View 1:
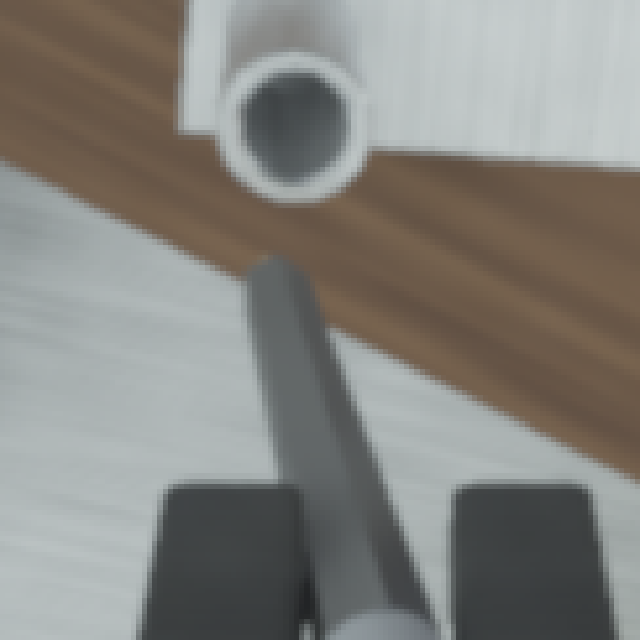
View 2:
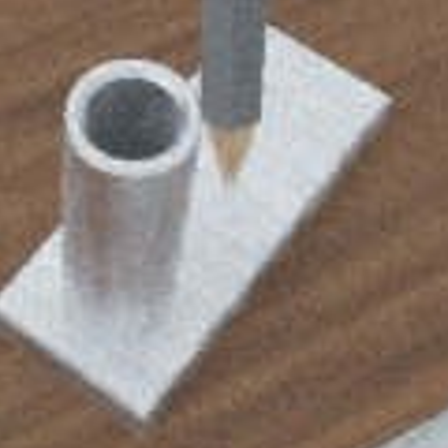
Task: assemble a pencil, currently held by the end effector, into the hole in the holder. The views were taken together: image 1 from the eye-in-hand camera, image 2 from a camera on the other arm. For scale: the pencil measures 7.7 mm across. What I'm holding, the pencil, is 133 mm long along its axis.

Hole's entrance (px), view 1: [295, 127]
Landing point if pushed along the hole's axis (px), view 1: [267, 259]
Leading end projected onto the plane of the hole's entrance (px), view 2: [228, 193]
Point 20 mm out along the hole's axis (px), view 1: [298, 177]
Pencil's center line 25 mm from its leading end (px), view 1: [280, 307]
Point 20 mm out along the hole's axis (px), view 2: [141, 18]
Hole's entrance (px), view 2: [133, 114]
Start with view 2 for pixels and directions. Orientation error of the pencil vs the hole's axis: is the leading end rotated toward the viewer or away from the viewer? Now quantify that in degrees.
6 deg toward
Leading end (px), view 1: [267, 260]
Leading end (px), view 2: [228, 193]
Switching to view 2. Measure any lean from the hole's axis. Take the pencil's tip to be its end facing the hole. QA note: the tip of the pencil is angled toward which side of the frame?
Right
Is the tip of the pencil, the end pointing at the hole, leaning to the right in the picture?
Yes
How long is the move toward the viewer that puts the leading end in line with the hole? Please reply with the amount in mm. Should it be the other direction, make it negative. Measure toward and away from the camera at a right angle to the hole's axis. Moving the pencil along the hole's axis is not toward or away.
-9.2
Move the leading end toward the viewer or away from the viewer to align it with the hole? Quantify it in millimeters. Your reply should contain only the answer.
9.2 mm away
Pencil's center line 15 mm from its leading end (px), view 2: [231, 113]
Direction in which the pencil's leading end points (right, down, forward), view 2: [0.04, 0.64, 0.77]
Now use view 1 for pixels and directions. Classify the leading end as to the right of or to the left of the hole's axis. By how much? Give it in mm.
3.5 mm left
